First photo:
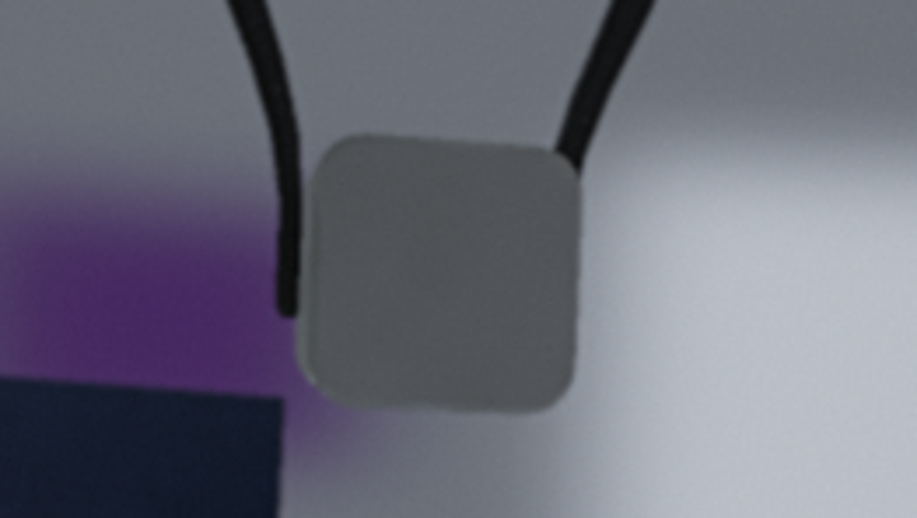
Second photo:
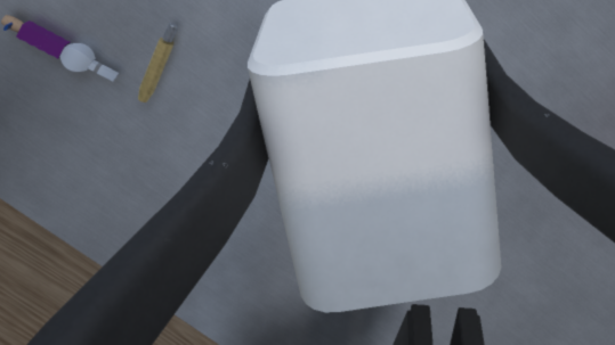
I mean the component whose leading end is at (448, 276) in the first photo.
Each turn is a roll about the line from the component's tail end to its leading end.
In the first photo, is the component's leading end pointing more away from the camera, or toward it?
Toward
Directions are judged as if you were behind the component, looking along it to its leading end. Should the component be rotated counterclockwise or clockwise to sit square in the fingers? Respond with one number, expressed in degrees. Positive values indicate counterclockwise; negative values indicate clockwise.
1
